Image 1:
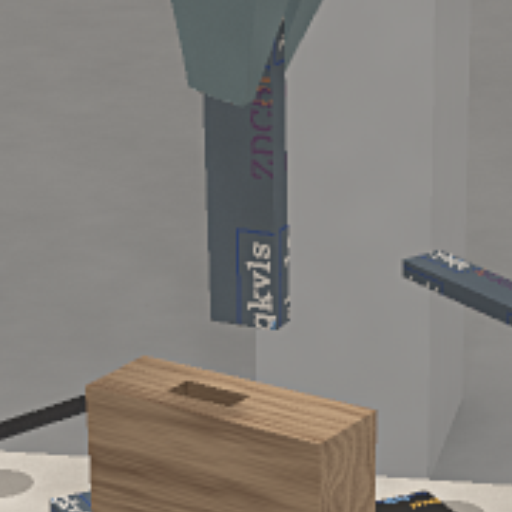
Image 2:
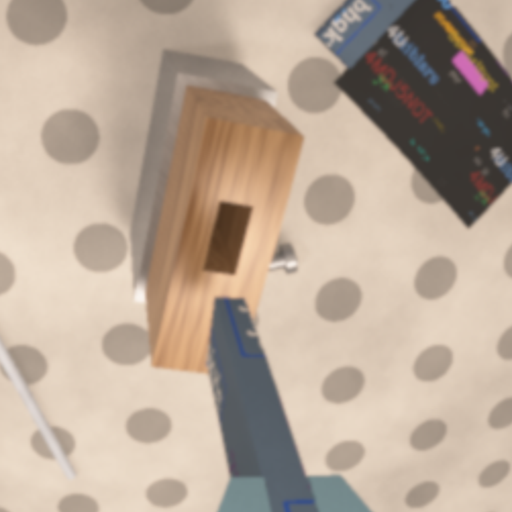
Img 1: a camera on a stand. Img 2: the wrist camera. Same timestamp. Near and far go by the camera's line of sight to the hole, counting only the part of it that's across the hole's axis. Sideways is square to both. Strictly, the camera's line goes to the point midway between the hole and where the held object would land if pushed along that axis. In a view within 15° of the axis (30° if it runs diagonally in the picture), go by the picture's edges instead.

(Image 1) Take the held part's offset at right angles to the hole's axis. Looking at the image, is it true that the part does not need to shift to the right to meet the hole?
Yes

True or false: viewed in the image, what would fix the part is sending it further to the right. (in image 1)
False

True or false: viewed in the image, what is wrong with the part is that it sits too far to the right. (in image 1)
True

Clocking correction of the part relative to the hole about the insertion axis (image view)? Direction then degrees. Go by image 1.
CW 7.5 deg

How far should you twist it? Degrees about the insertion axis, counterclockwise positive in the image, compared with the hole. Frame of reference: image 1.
-7.5

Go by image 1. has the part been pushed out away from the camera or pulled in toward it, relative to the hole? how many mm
pulled in toward the camera, 7.8 mm
